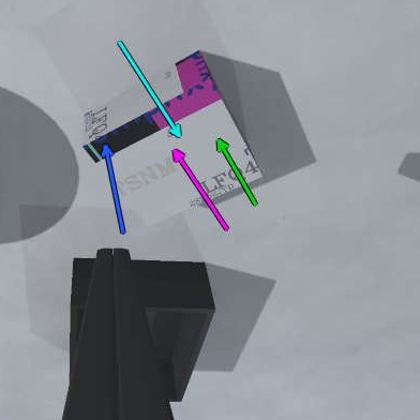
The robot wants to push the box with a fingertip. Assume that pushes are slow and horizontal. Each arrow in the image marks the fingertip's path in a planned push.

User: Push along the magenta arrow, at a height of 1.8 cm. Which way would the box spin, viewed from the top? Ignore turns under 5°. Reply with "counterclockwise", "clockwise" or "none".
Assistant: none
